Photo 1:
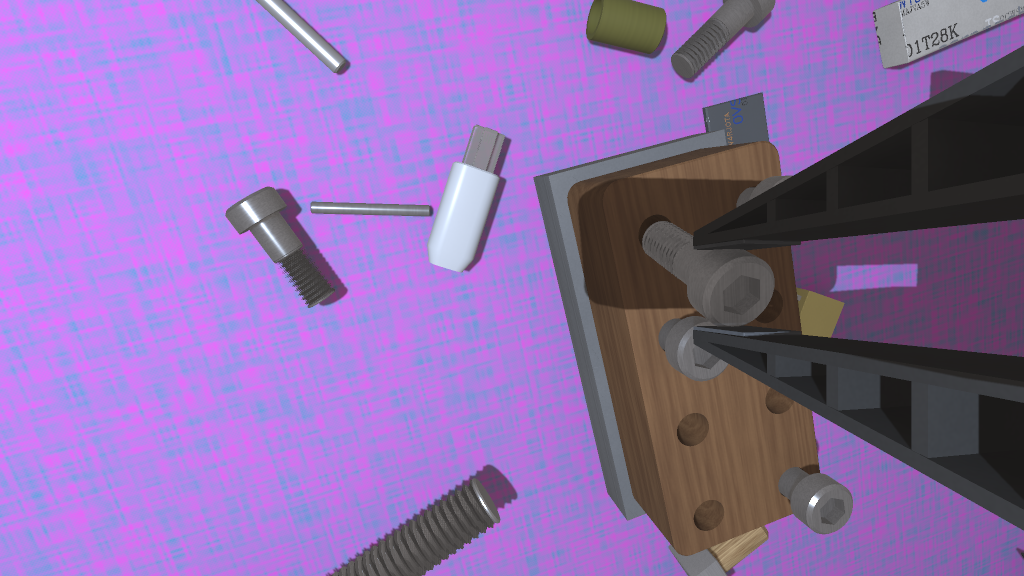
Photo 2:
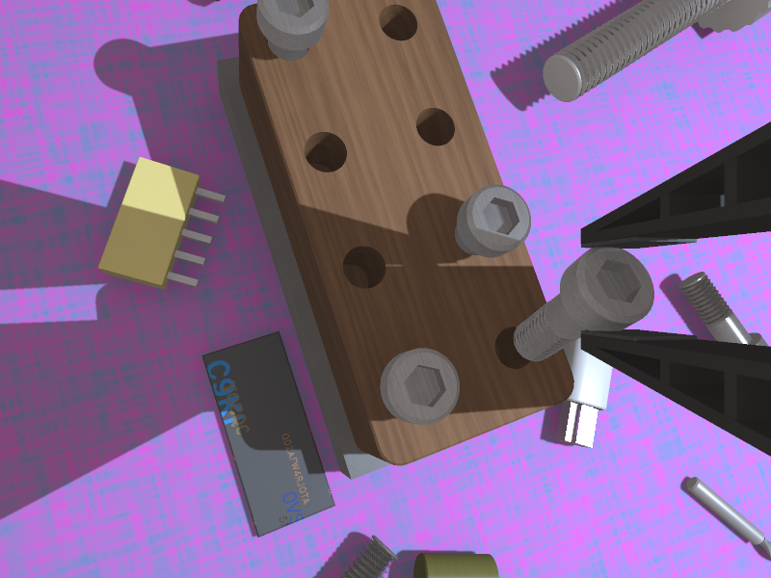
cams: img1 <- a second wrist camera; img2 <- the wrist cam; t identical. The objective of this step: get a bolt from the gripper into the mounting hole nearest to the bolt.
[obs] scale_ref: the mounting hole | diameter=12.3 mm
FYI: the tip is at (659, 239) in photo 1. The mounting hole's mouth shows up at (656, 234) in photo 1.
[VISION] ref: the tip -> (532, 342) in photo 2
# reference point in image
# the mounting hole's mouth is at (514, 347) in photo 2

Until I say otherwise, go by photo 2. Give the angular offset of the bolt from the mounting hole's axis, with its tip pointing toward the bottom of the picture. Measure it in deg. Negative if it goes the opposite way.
13

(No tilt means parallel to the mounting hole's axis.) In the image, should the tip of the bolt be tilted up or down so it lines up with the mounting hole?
up

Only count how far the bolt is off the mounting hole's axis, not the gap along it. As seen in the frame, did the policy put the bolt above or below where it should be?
Above

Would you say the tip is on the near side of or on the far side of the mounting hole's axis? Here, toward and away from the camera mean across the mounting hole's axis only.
Far side
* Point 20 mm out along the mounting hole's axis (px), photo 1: (690, 240)
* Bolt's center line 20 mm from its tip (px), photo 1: (692, 261)
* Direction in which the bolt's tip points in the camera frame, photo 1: [-0.21, -0.39, 0.90]
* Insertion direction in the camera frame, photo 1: [-0.22, -0.18, 0.96]
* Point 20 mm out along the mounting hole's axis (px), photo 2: (549, 341)
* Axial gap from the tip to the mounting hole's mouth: 6.5 mm
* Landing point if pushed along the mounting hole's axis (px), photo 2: (521, 344)
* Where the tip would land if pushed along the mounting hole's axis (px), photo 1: (649, 237)
